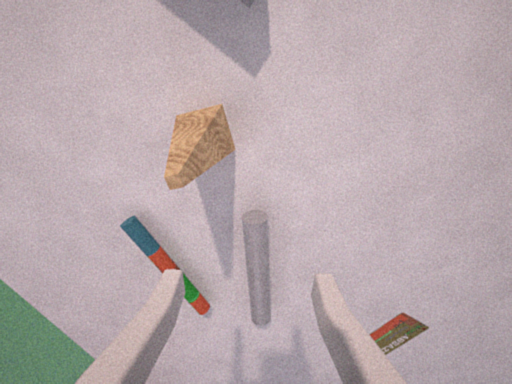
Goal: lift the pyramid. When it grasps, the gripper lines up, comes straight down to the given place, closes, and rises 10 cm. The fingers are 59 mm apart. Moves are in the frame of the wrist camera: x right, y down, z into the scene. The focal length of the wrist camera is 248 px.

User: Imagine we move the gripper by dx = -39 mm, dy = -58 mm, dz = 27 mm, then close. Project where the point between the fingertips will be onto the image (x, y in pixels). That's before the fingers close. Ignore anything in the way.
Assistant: (181, 164)

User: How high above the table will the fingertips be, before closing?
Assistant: 72 mm

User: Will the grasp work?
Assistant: Yes.
